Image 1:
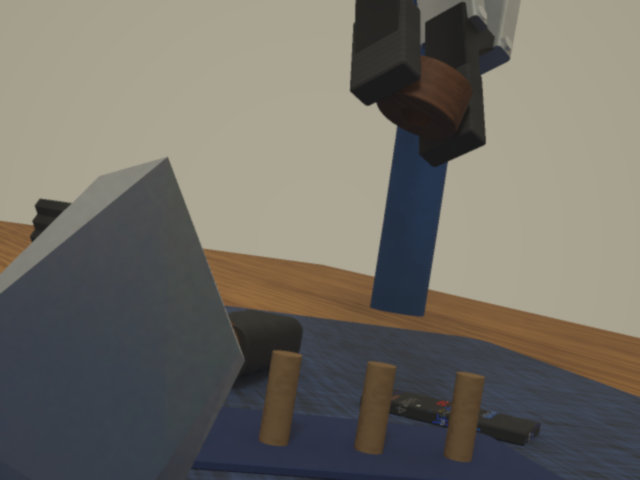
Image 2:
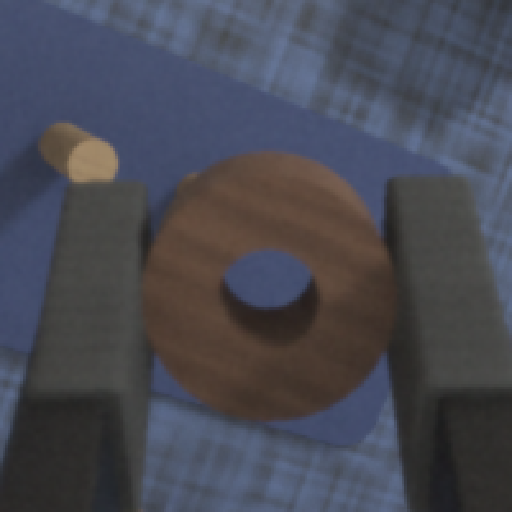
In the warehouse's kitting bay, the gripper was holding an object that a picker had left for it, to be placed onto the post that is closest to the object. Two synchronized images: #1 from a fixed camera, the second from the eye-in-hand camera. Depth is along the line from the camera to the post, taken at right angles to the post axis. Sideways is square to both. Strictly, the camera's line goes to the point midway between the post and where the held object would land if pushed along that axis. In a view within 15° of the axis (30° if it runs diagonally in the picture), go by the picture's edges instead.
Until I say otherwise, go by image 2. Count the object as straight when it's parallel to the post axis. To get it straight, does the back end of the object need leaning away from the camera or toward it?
Away from the camera
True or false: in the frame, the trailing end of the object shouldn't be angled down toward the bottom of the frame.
True
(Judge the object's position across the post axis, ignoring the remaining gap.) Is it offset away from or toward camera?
Away
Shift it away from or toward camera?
Toward
